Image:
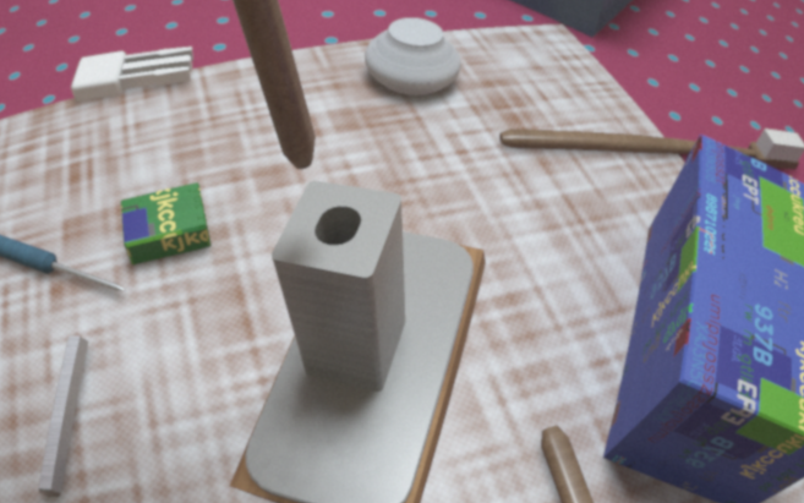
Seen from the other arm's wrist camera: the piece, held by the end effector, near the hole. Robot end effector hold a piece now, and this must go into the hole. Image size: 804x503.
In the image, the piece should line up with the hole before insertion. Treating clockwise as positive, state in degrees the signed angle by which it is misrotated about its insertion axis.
-10°
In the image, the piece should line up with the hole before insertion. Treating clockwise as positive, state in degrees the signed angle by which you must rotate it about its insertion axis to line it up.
+10°
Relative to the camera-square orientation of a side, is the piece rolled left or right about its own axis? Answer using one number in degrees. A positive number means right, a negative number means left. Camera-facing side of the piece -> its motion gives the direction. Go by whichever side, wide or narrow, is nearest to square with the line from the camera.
-22
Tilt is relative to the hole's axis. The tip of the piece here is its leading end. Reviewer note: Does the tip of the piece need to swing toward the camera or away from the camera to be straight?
The tip needs to swing 2° away from the camera.
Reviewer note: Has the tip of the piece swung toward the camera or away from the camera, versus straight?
The tip has swung 2° toward the camera.
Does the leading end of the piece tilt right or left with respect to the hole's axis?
Right
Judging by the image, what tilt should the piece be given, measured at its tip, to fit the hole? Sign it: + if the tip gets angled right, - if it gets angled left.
-5°
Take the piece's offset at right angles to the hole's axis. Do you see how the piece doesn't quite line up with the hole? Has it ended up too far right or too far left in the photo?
It's ended up too far left.
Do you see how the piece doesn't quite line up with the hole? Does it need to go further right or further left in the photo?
It needs to go further right.
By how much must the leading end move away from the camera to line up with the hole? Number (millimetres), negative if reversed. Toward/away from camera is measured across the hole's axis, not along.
1.1
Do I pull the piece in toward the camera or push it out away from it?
Push it out away from the camera, 1.1 mm.
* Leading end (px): (303, 160)
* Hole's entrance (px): (338, 225)
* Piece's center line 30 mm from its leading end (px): (260, 17)
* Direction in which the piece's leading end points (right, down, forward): [0.18, 0.56, 0.81]
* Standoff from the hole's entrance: 19.5 mm
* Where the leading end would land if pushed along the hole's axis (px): (317, 232)
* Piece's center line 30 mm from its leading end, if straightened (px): (276, 16)
